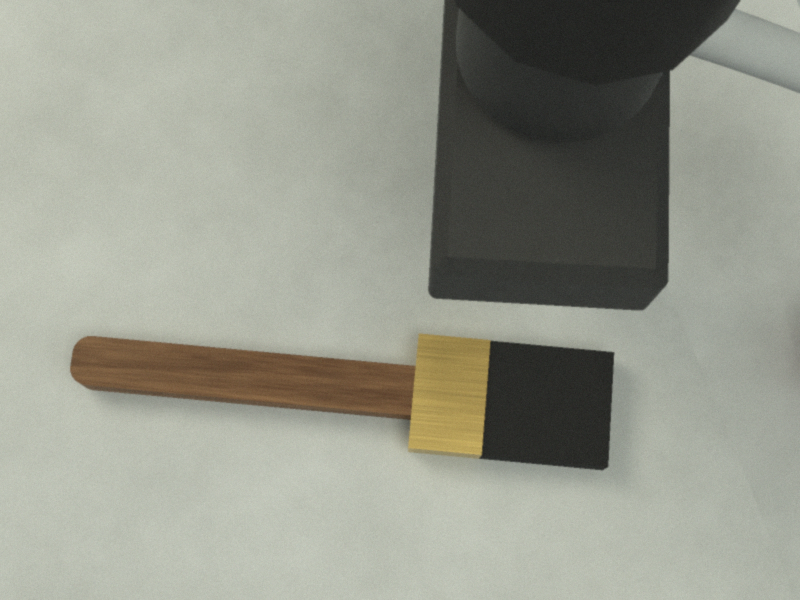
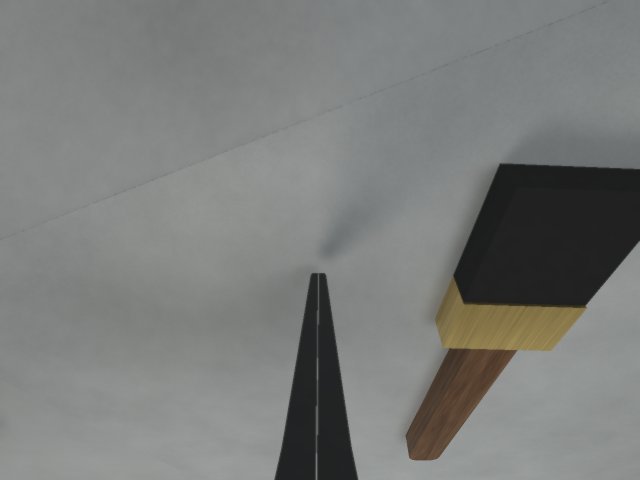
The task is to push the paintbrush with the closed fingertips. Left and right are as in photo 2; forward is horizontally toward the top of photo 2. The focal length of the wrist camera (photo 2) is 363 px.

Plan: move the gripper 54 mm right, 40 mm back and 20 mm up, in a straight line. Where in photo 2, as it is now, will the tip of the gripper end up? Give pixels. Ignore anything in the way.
[464, 390]

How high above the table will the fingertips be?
25 mm

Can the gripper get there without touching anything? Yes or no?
Yes

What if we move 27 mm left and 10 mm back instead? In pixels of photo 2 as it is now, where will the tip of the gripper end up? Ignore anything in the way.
[243, 295]
